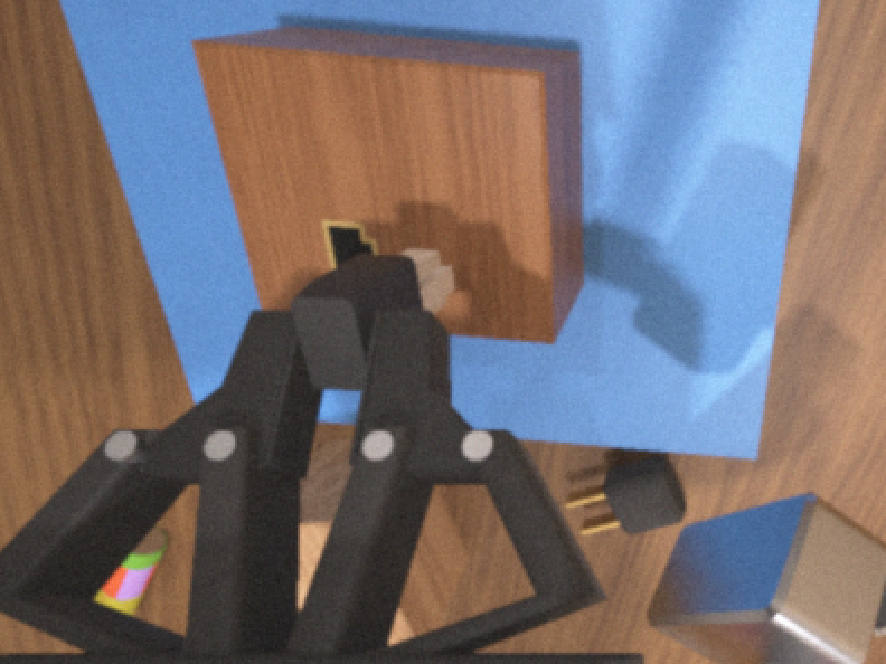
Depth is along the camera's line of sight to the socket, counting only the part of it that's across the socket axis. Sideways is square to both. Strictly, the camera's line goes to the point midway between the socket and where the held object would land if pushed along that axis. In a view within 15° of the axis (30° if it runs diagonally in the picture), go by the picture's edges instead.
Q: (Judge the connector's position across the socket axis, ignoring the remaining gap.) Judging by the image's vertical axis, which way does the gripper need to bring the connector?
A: Up

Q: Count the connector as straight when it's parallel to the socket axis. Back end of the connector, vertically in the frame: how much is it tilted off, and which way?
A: 4.6°, up

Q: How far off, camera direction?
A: 16.7 mm too close to the camera.

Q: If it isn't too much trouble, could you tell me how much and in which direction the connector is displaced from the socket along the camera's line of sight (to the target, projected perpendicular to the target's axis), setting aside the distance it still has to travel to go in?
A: 16.7 mm toward the camera

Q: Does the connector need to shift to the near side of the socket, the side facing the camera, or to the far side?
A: far
